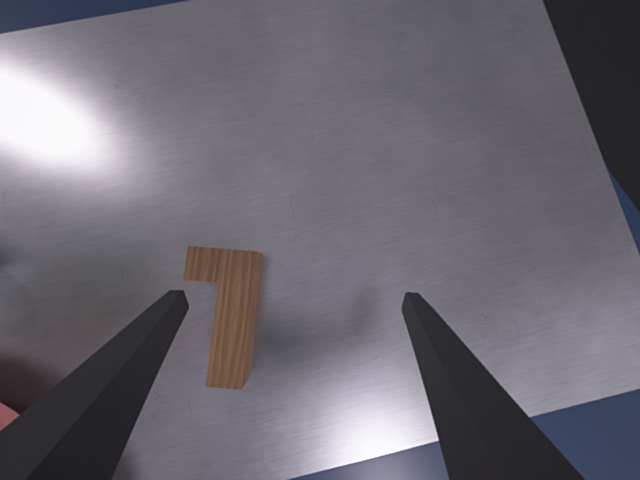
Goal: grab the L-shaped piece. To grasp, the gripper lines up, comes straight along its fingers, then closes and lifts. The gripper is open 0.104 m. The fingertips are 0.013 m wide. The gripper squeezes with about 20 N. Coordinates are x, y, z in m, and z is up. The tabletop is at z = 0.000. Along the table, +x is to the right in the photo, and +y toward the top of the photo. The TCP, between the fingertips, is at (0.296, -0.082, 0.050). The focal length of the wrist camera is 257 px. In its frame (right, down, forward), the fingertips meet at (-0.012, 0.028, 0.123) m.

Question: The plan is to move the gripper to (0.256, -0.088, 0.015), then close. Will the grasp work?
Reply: Yes.

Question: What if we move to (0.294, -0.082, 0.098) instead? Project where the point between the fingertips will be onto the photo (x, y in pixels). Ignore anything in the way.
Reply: (275, 314)

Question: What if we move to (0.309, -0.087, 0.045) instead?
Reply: (323, 307)

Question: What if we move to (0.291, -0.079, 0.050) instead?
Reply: (284, 291)

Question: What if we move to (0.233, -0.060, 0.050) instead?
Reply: (166, 252)
